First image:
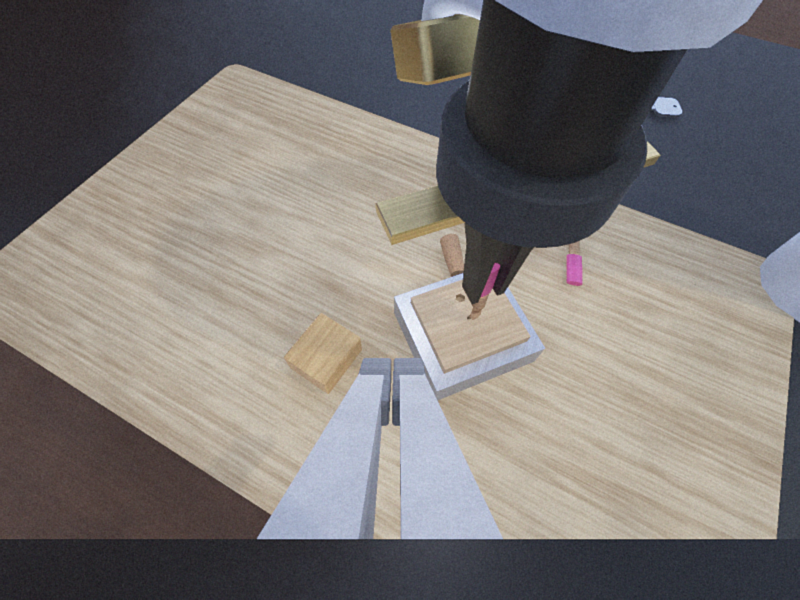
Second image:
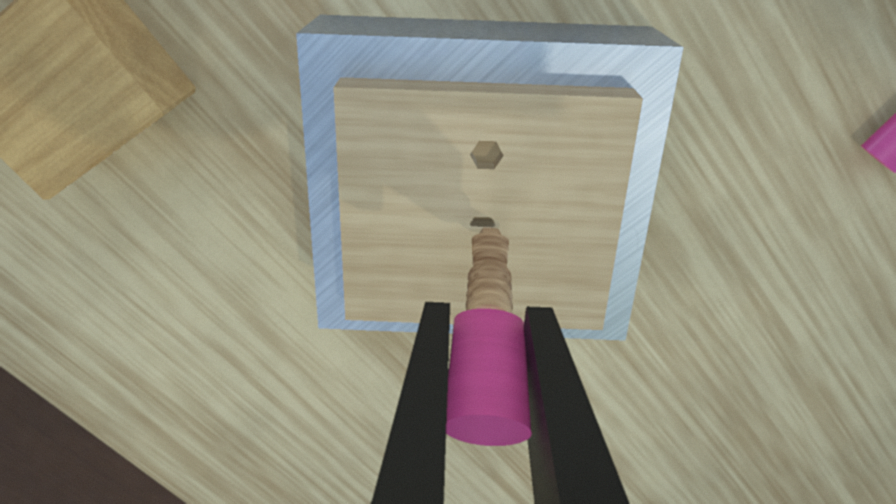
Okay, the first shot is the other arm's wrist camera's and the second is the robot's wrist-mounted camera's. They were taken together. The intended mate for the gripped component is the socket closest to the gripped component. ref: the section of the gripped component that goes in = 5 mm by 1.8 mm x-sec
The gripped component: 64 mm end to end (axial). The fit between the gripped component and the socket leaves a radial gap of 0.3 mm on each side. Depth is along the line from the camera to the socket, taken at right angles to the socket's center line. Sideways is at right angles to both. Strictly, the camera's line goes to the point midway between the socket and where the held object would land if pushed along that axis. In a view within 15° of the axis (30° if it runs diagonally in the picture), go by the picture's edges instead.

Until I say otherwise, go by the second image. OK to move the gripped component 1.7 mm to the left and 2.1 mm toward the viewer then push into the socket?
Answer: No. Tilt the gripped component's back end 2.5 degrees to the right, pivoting on its tip. Then make that move, and guide it straight in.
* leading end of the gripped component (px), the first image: [474, 318]
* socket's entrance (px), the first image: [470, 317]
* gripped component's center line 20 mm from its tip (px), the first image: [478, 304]
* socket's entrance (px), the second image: [482, 222]
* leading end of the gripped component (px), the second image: [490, 231]
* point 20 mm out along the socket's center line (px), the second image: [485, 266]
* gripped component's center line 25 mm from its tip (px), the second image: [489, 288]
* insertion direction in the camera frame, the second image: [0.03, -0.47, 0.88]
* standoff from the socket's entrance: 0.3 mm
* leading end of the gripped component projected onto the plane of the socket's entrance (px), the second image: [490, 230]
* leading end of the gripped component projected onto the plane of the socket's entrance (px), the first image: [474, 318]

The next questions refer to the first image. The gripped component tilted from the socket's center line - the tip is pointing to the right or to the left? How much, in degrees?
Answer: 1.7 degrees right

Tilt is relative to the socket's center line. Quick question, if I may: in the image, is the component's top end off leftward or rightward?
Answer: It is off 1.7° leftward.

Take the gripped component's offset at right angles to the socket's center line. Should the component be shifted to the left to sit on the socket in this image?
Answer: Yes
